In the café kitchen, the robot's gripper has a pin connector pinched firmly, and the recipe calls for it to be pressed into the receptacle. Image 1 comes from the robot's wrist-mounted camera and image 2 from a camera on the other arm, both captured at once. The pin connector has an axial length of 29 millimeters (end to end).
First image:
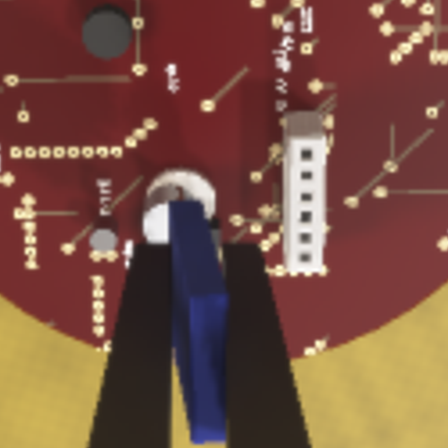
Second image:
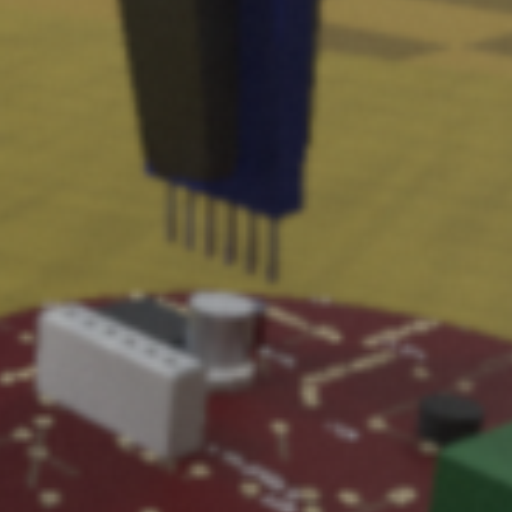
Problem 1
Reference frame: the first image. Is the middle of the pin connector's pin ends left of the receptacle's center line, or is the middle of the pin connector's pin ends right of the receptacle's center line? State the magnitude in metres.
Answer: Left, 0.014 m
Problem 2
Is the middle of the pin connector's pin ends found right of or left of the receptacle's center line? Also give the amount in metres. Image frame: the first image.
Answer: Left, 0.014 m
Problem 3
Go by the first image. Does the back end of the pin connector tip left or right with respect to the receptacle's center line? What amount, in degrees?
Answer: Right, 5.9 degrees
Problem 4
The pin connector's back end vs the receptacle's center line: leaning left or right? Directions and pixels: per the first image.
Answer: Right
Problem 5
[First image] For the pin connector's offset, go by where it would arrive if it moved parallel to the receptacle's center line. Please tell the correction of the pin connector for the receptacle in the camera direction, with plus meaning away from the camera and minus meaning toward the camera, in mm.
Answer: -2 mm
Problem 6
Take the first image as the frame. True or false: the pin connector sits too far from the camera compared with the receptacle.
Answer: True
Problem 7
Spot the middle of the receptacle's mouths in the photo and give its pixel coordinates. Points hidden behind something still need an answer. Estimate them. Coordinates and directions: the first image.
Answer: (305, 206)
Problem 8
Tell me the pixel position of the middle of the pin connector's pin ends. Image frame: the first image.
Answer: (179, 242)
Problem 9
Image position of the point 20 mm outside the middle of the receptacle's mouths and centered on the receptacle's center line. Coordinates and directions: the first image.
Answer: (317, 288)
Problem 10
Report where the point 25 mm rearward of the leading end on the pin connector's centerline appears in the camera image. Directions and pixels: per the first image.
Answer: (204, 351)
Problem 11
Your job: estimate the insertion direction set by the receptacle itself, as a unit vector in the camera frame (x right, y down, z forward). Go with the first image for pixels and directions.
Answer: [0.01, -0.42, 0.91]
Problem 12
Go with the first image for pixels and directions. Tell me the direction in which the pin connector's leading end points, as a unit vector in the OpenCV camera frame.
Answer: [-0.09, -0.41, 0.91]
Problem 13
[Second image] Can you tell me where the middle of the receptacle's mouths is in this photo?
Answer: (122, 336)
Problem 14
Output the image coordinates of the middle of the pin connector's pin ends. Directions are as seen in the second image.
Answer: (219, 260)
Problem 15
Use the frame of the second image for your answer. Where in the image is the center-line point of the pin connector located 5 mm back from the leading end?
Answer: (221, 209)
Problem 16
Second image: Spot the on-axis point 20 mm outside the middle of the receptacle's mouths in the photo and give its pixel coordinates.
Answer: (140, 107)
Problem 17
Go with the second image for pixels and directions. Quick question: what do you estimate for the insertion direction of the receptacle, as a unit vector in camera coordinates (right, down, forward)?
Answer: [-0.06, 0.95, 0.30]
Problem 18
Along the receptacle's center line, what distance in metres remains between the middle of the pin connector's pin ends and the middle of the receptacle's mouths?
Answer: 0.004 m
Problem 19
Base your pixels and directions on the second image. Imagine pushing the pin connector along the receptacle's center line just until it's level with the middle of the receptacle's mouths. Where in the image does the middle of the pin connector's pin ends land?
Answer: (216, 298)
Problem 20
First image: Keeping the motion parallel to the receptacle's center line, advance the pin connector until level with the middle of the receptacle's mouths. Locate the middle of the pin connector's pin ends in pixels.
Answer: (179, 228)
